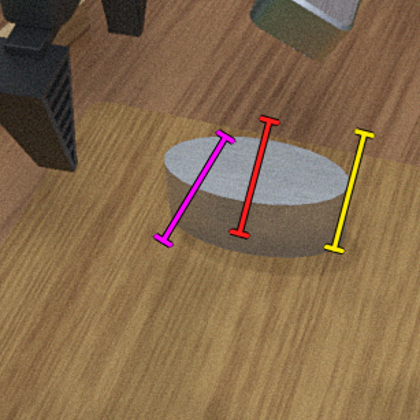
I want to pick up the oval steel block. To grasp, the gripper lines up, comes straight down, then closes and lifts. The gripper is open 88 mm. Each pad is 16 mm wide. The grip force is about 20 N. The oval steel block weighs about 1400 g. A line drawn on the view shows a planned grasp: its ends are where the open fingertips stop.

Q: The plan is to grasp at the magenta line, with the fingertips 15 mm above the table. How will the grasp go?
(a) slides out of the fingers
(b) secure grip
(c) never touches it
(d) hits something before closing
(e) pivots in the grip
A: a
